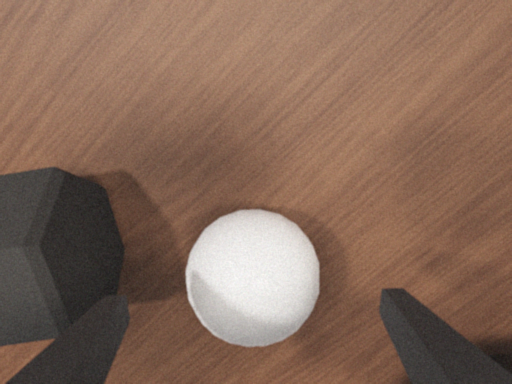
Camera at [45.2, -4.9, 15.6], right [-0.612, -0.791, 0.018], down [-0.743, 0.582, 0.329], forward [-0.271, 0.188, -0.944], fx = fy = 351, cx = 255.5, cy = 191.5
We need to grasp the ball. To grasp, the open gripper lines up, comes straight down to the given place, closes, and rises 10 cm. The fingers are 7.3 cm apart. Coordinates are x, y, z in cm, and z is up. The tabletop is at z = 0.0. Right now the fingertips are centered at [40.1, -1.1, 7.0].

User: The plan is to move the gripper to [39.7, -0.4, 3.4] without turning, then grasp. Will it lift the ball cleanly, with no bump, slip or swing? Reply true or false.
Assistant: true

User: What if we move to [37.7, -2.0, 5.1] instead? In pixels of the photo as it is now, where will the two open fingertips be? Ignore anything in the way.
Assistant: [214, 302] and [418, 297]

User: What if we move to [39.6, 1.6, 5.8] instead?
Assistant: [92, 334] and [307, 328]
